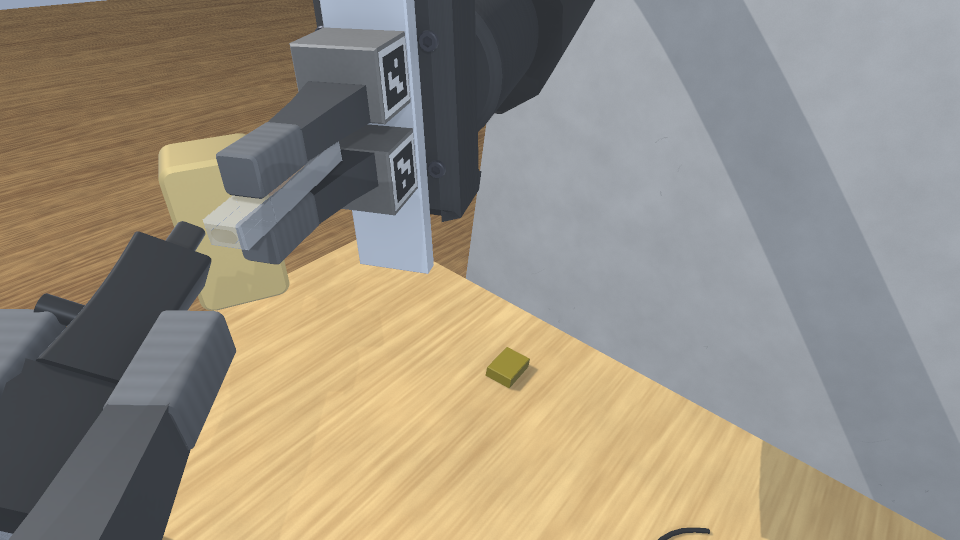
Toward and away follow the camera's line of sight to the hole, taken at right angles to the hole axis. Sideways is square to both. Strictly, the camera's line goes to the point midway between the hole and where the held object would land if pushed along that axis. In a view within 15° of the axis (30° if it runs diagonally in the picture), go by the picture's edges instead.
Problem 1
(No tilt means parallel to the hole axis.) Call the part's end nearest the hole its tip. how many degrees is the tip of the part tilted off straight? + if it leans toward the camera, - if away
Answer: -10°

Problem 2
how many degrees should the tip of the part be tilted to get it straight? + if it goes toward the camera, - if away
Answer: +10°

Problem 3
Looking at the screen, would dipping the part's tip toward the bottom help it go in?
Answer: Yes

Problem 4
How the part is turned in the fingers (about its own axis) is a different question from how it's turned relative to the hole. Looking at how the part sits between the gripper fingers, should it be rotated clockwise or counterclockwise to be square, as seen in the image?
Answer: Counterclockwise

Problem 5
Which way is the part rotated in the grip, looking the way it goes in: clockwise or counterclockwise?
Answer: clockwise

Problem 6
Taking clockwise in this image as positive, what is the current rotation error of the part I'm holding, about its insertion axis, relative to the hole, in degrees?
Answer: +29°

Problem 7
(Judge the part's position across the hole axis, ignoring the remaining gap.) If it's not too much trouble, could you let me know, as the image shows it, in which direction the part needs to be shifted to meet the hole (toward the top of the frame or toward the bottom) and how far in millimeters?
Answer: Toward the bottom of the frame, 4.4 mm

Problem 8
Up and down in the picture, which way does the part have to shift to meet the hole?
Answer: Down

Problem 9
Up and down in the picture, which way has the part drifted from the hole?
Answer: Up
